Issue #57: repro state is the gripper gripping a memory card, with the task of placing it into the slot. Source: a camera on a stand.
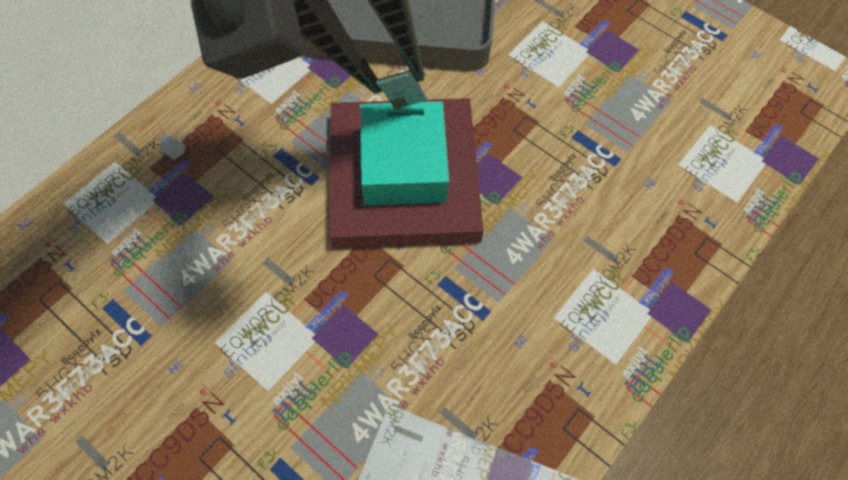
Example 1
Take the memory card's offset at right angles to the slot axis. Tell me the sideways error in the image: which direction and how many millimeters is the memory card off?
Right, 3.8 mm
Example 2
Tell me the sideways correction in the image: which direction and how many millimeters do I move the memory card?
Left, 3.8 mm
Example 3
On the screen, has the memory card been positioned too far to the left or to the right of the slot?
It has been positioned too far to the right.
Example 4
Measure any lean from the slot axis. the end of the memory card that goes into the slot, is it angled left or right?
right
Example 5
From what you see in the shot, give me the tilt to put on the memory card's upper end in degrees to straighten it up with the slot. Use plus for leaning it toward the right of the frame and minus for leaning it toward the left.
21°
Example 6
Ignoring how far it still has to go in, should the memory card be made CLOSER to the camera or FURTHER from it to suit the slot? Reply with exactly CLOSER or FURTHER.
CLOSER
